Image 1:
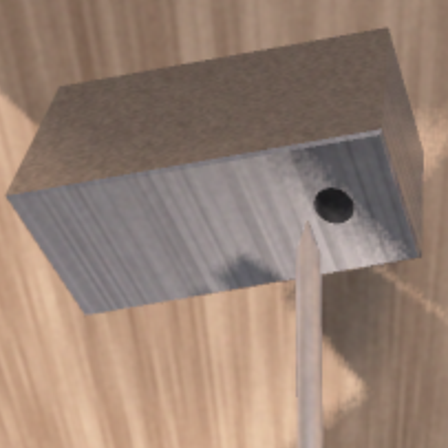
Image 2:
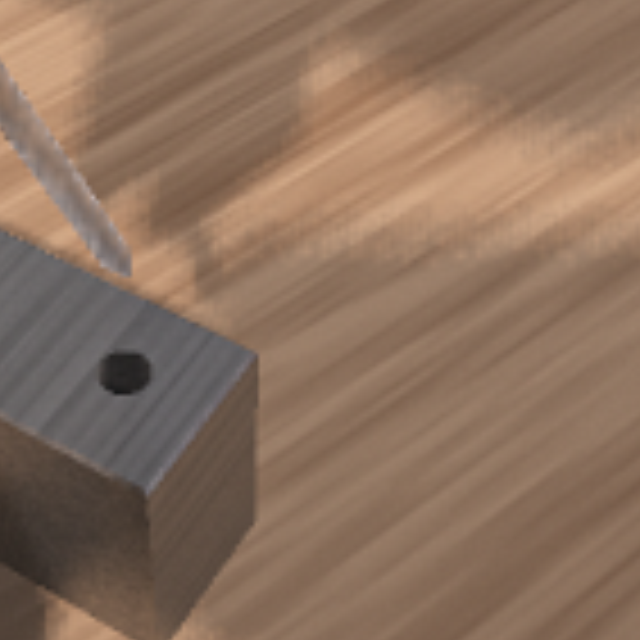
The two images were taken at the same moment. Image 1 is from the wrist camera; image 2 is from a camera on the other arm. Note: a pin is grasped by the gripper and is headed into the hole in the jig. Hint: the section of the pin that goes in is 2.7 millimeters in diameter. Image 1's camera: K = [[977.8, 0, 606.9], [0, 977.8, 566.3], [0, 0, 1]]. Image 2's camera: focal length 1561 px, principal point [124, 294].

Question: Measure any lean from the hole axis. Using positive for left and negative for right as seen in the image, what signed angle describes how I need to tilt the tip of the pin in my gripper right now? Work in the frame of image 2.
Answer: 15°

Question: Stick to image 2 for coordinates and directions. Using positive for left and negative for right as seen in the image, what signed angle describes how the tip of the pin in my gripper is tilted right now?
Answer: -15°

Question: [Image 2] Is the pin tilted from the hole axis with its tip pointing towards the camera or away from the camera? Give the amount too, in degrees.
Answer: away, 15°

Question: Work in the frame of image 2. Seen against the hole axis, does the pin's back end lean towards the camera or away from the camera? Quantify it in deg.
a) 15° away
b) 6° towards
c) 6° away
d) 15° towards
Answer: d

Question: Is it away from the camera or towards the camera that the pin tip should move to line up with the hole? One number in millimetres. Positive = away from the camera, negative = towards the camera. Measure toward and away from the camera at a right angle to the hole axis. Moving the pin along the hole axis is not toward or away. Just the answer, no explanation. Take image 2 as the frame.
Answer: -3.6

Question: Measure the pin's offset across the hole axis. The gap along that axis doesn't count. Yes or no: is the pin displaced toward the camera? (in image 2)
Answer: No

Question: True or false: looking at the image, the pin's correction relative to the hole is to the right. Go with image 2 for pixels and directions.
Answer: False

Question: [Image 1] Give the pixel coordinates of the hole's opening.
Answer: [334, 206]

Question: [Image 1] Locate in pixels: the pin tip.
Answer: [307, 222]

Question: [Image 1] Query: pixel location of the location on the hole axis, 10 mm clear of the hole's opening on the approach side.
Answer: [328, 252]

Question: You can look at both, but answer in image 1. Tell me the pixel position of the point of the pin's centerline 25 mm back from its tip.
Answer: [309, 418]

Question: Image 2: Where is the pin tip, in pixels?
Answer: [128, 275]

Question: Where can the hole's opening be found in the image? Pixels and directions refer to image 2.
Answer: [124, 372]

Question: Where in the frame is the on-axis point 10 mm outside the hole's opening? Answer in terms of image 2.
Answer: [118, 298]

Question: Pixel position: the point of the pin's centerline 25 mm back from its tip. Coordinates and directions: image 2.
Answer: [25, 131]

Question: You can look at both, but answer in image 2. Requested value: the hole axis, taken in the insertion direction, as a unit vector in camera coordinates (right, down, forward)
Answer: [0.05, 0.65, 0.76]

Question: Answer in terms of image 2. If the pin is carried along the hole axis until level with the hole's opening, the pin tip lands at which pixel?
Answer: [134, 339]

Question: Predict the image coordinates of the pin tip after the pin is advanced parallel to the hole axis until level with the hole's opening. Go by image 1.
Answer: [313, 182]

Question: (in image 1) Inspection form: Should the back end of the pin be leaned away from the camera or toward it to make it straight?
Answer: The back end should be leaned 20° toward the camera.

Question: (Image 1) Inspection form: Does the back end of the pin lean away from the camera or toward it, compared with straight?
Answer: The back end leans 20° away from the camera.
